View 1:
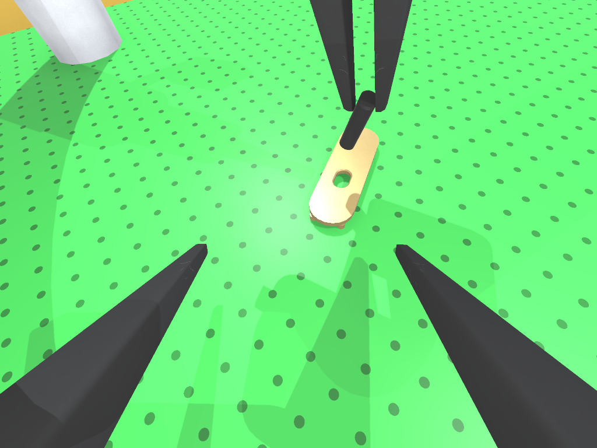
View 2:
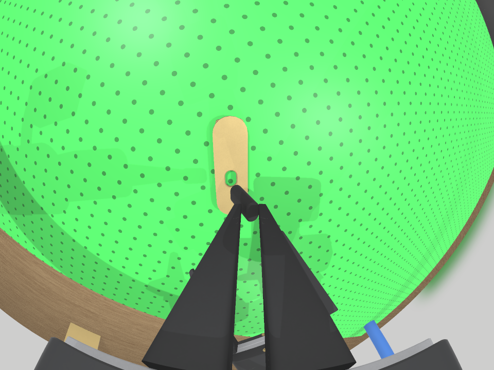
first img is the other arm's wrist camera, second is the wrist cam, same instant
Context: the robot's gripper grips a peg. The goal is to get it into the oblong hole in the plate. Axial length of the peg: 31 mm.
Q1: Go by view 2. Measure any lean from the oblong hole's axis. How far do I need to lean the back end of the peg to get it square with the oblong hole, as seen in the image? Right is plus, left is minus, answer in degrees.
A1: -15°

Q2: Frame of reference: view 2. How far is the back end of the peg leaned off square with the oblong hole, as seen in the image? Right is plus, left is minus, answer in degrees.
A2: 15°

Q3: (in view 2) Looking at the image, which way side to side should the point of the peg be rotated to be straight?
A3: Right

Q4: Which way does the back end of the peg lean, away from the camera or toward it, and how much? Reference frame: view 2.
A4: Away from the camera, 4 degrees.
